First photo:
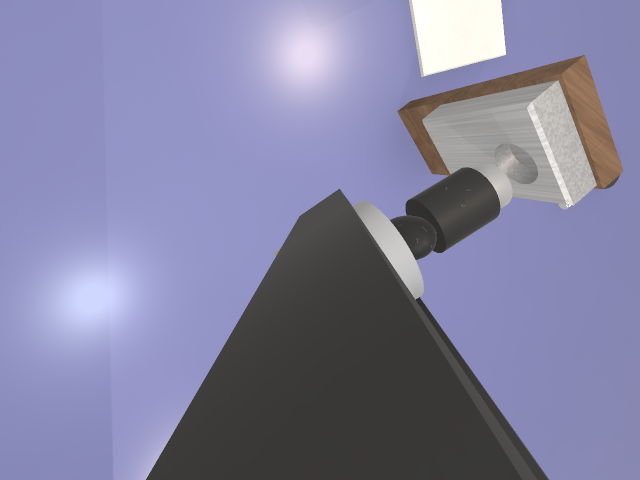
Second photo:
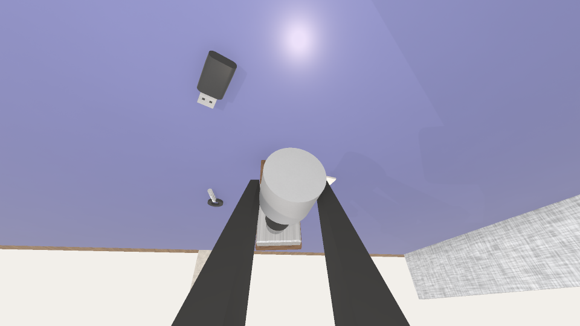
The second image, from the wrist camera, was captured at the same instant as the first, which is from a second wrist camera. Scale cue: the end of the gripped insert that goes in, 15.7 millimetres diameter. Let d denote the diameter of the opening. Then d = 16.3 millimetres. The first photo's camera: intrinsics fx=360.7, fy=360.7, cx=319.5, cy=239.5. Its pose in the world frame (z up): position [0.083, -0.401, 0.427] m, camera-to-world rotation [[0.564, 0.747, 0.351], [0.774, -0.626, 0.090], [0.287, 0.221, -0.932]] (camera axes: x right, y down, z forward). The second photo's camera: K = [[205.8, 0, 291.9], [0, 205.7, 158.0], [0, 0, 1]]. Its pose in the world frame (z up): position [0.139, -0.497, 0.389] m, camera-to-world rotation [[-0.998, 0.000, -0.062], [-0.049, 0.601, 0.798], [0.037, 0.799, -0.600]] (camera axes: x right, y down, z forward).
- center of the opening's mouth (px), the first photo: (515, 164)
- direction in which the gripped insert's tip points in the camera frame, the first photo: [0.85, -0.51, 0.14]
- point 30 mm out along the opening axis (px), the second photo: (275, 209)
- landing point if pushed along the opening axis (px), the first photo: (518, 162)
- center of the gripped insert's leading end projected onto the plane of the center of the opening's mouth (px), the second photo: (276, 226)
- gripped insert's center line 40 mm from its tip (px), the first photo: (390, 247)
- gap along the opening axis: 11.1 mm
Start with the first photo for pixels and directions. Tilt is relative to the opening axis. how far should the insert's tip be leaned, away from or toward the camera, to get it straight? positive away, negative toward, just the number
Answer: -4°
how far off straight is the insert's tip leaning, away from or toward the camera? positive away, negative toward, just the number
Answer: +4°
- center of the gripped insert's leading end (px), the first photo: (493, 183)
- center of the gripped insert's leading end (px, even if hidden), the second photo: (276, 221)
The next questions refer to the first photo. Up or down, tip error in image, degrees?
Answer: Down 7°
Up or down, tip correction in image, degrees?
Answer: Up 7°
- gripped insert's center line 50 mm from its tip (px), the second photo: (288, 191)
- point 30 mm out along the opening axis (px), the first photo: (447, 220)
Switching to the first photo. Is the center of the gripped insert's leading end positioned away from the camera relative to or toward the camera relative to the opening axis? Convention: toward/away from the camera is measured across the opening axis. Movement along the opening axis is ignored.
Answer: toward
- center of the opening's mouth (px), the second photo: (276, 224)
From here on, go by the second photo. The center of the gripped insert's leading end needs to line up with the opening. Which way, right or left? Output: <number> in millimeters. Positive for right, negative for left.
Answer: -0.6
